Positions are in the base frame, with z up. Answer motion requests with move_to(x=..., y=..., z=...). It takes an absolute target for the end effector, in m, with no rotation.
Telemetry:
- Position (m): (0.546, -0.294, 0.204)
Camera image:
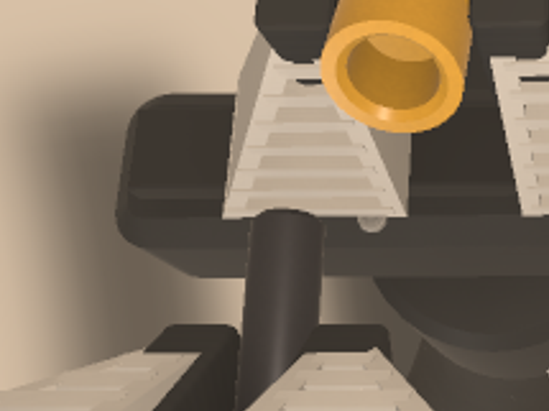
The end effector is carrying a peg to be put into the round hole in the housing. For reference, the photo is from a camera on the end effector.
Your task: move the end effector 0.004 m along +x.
move_to(x=0.550, y=-0.294, z=0.204)
